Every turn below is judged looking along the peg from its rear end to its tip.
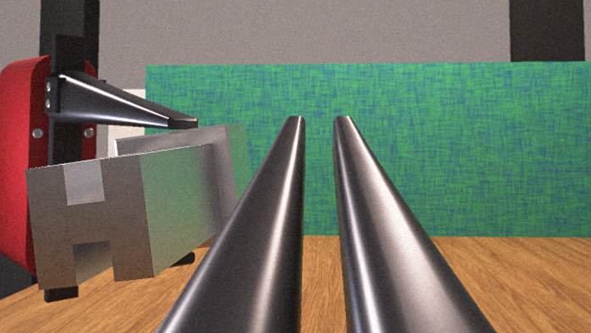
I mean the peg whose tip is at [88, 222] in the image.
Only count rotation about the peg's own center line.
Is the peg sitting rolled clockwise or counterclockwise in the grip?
Clockwise

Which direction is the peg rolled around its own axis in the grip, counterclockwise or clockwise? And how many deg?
Clockwise, 9°
